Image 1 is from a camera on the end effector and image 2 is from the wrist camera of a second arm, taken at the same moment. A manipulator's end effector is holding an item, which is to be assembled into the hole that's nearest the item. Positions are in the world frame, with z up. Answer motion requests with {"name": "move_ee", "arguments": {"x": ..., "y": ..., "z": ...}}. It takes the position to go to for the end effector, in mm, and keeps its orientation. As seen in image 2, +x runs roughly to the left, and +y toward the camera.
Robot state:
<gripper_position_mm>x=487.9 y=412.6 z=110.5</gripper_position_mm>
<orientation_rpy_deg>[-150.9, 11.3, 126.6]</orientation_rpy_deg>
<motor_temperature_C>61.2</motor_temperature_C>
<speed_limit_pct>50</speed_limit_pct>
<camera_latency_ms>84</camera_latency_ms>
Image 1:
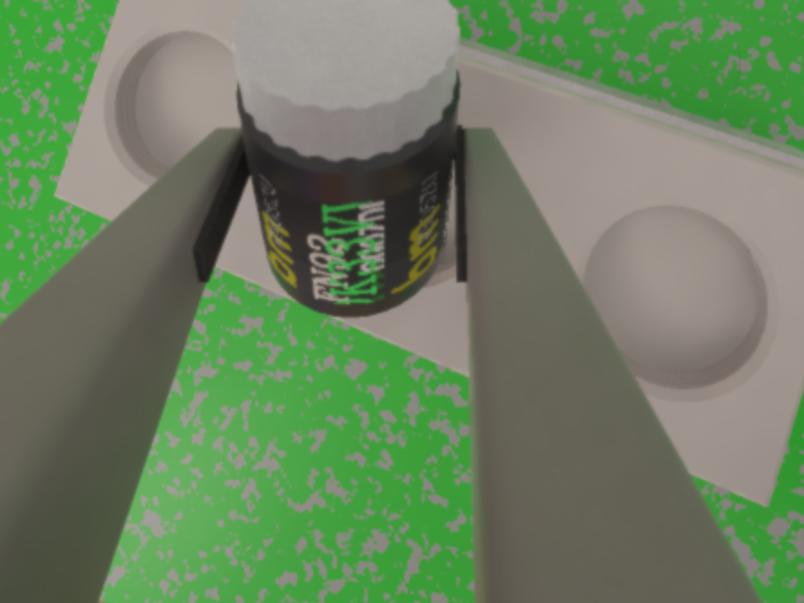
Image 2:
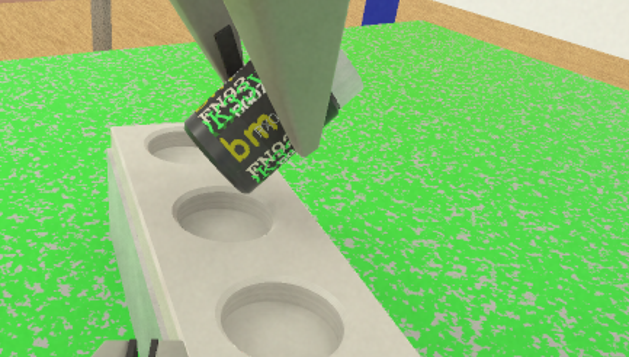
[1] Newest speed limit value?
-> 50%

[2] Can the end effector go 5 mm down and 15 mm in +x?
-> {"name": "move_ee", "arguments": {"x": 502.9, "y": 412.6, "z": 105.5}}
